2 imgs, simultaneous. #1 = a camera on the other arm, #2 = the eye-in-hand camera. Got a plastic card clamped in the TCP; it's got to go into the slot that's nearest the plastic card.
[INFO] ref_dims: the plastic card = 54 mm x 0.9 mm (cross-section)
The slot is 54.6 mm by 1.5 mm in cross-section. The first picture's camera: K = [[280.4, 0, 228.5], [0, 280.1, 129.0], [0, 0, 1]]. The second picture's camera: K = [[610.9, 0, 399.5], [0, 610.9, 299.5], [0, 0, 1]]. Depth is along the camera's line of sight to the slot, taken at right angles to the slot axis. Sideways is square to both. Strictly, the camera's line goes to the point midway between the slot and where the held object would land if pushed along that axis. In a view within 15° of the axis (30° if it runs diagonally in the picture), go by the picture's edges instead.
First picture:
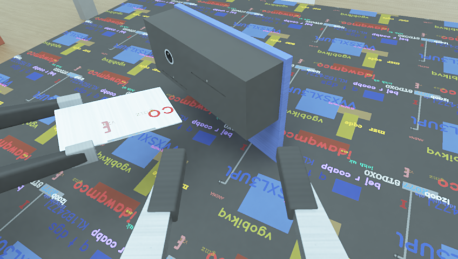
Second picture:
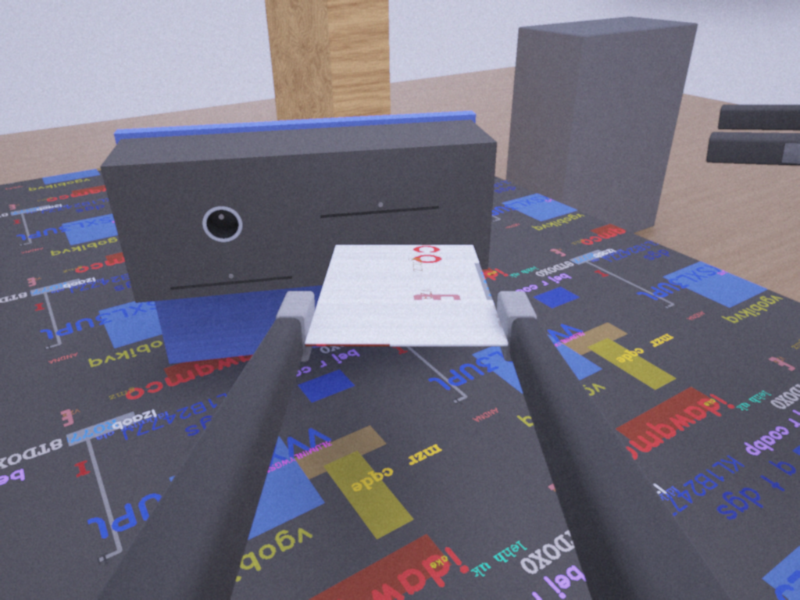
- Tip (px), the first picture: (170, 103)
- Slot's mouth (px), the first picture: (207, 84)
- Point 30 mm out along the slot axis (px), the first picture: (180, 97)
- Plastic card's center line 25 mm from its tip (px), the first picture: (140, 110)
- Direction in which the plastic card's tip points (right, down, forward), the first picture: [0.87, -0.27, 0.40]
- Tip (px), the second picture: (404, 246)
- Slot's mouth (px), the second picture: (380, 212)
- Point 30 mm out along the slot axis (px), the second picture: (392, 238)
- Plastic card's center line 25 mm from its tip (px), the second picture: (404, 267)
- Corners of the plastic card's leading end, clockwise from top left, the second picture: (339, 245), (469, 245), (469, 247), (339, 247)
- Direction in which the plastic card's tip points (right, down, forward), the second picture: [0.00, -0.39, 0.92]
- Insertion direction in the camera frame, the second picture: [-0.19, -0.49, 0.85]
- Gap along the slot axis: 41.5 mm
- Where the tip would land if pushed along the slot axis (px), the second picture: (386, 207)
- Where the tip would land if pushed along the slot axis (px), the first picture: (209, 83)
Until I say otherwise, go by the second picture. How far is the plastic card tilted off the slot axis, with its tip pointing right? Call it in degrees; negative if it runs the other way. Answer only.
7
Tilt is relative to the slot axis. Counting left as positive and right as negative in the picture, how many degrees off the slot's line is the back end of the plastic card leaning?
7°
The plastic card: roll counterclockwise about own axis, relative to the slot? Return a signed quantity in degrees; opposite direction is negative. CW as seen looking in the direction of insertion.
-1
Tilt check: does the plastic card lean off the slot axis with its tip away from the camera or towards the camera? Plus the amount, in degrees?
Away, 11°
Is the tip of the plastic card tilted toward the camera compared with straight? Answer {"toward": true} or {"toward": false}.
{"toward": false}
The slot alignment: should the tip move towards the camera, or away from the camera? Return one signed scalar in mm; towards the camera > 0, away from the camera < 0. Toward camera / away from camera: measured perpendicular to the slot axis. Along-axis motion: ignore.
-0.6
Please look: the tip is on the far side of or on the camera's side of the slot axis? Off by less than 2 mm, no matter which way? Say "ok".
ok
